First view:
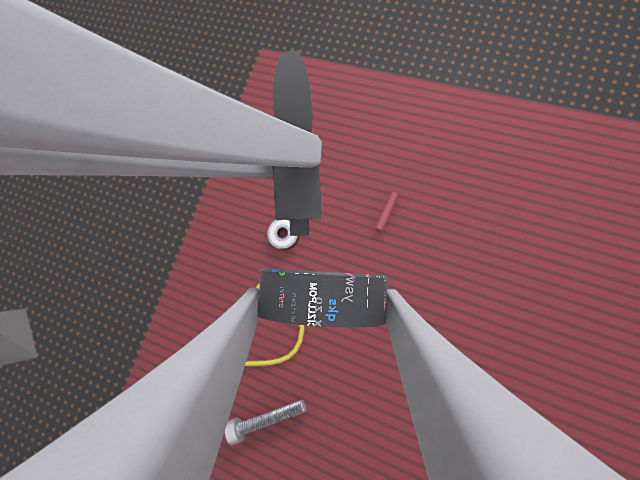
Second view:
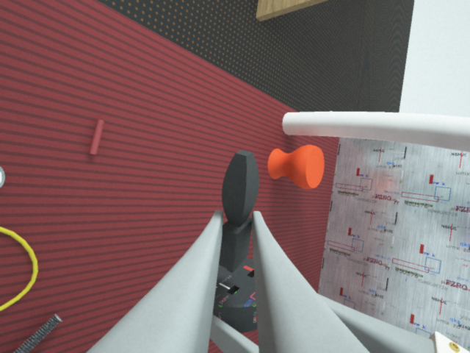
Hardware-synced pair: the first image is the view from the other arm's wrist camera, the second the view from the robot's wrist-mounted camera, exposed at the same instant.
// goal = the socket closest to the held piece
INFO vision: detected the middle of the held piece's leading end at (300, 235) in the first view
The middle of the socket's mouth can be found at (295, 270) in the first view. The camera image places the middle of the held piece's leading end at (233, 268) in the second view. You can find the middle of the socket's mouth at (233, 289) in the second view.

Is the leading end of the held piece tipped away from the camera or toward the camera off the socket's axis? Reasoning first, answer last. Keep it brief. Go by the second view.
If it were straight, the held piece would be seen about 56° from end-on
It's seen about 48° from end-on
Its rear end leans 56 - 48 = 8° toward the camera, so its leading end points away from the camera
Final answer: Away
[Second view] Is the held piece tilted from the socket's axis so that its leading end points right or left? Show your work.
Leading end at (233, 268)
50 mm back along its center line: (241, 180)
If it were straight, that would be at (234, 174)
The difference has a component of 6.5 px right
At about 2.17 px/mm, that's 6.5 / 2.17 = 3.0 mm
Its rear end leans asin(3.0 / 50) = 3° that way, so its leading end points left
Final answer: Left
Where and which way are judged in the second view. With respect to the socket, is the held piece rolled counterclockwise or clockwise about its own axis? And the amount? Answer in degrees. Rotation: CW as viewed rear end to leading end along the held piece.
Counterclockwise, 6°
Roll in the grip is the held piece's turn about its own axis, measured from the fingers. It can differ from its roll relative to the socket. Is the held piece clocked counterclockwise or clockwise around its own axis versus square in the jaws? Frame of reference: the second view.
Clockwise
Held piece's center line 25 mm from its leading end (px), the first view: (296, 164)
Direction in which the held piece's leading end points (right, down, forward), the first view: [0.05, 1.00, 0.02]
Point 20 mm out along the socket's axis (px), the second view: (234, 255)
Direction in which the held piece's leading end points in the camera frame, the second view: [-0.07, 0.92, 0.39]
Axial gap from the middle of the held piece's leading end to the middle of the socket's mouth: 12.3 mm
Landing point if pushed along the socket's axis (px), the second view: (232, 288)
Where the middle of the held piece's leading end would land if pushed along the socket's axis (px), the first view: (297, 270)
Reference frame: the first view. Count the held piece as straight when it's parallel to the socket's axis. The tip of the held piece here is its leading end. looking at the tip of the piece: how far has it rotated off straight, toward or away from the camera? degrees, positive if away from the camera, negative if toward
+7°
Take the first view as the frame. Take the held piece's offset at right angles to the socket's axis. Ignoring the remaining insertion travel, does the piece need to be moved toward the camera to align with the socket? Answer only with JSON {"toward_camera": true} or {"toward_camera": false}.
{"toward_camera": true}
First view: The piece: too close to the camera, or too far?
Too far
